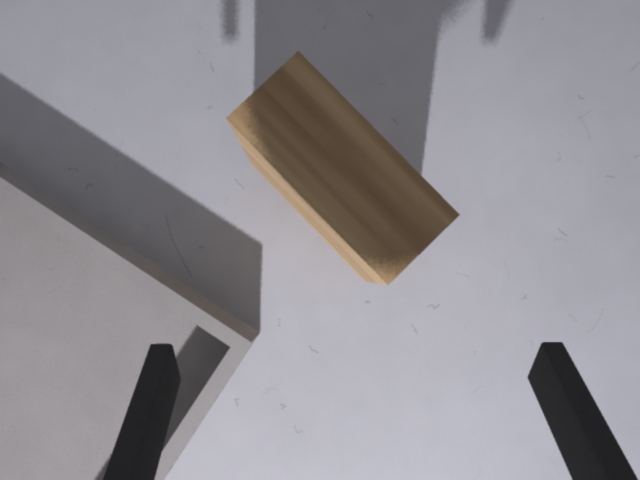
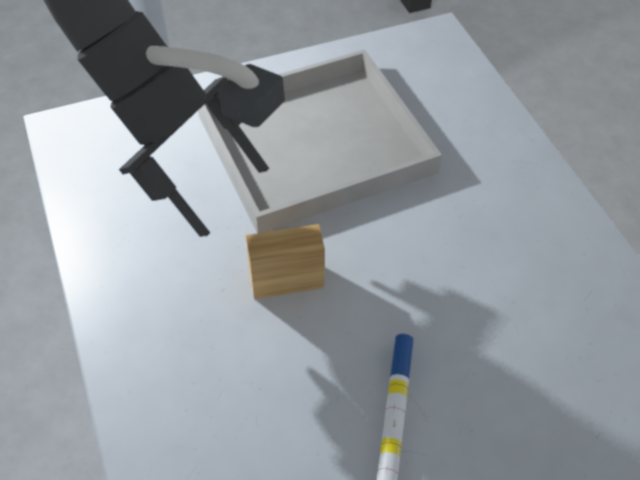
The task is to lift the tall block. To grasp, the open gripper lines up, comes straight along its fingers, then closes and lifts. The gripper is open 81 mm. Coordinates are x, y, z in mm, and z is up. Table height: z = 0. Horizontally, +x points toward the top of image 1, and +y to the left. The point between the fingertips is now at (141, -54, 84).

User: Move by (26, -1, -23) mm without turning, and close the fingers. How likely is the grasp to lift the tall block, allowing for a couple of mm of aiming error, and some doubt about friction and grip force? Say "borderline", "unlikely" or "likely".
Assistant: unlikely
